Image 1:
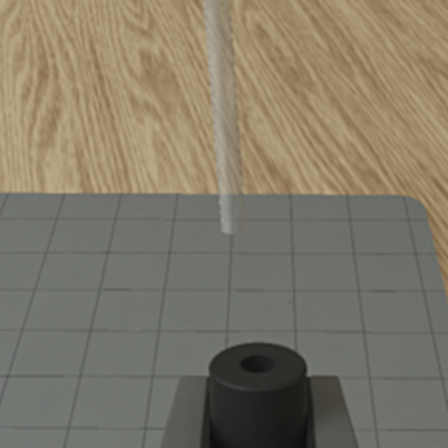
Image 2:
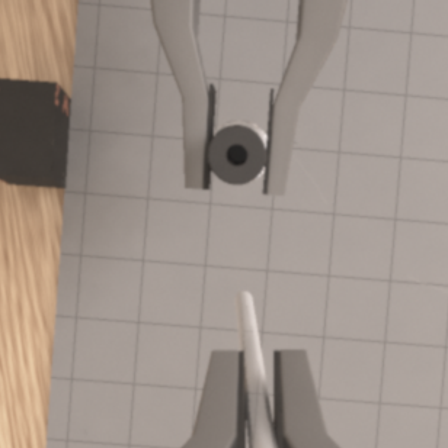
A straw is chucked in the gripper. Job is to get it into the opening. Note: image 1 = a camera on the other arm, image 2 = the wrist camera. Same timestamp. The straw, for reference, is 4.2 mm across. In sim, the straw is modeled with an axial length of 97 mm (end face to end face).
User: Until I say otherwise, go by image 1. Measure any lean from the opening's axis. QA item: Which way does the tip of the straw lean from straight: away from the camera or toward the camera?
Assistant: The tip leans 4° toward the camera.
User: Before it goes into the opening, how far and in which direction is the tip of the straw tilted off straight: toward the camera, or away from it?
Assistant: 4° toward the camera
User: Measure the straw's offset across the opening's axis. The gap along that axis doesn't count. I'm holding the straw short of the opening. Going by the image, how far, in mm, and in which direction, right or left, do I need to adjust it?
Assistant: 3.4 mm, right
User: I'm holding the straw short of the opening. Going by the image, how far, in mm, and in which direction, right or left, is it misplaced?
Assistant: 3.4 mm, left
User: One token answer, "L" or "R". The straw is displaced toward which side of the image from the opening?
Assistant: L
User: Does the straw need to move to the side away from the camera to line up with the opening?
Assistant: No
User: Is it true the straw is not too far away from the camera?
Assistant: No
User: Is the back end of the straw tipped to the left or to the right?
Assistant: left
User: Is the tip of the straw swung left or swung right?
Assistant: It's swung right.
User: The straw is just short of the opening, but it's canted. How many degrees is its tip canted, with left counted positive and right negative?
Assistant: -3°
